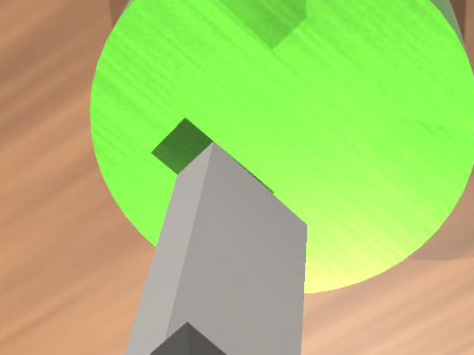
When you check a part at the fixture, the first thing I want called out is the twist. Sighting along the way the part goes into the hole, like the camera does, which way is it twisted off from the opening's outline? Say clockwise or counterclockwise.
clockwise
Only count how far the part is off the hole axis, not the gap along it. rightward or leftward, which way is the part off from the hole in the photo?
rightward
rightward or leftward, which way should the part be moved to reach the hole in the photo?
leftward
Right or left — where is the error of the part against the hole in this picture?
Right
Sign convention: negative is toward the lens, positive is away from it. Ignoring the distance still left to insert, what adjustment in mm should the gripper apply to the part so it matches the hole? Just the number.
9.2
